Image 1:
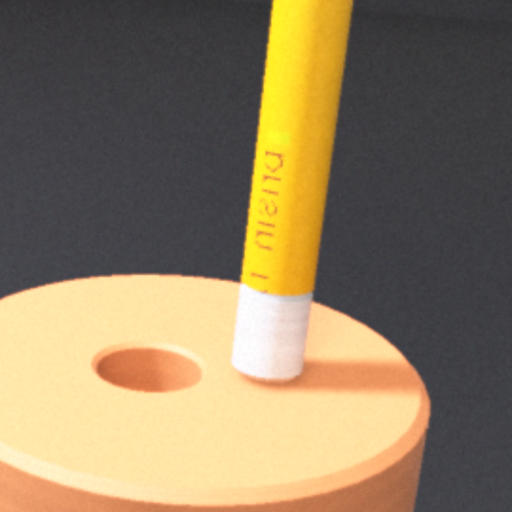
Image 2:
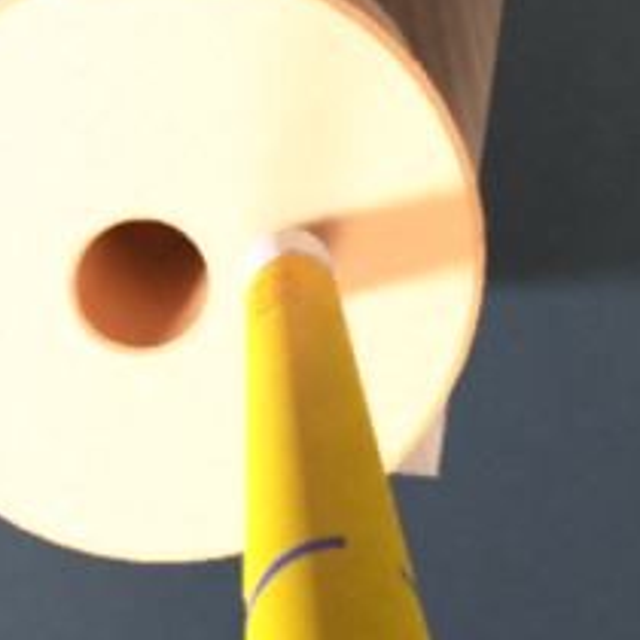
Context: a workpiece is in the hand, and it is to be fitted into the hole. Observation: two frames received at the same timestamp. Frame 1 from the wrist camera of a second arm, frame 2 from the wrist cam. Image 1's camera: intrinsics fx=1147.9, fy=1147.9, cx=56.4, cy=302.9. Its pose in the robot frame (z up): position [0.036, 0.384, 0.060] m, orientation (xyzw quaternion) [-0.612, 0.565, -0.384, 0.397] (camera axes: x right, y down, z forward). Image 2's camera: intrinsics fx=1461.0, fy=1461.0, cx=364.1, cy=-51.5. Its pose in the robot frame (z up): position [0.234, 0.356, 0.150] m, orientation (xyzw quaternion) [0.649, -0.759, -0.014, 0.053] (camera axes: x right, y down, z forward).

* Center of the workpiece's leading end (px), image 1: (266,371)
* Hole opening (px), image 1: (149,365)
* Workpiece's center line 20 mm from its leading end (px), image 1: (283,235)
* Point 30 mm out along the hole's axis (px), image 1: (161,163)
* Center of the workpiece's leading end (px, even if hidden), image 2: (288,269)
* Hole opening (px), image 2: (142,285)
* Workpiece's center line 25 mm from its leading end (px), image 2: (296,331)
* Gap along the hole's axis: 0.4 mm
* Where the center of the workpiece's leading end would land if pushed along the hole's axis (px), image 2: (288,268)
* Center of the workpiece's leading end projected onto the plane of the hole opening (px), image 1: (266,374)
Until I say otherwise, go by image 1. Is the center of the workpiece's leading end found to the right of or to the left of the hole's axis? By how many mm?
16.6 mm right
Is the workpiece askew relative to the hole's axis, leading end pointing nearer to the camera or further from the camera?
Nearer
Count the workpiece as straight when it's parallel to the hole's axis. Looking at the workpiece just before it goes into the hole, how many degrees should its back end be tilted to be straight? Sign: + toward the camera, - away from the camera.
+4°
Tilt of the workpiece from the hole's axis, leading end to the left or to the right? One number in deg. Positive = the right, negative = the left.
-1
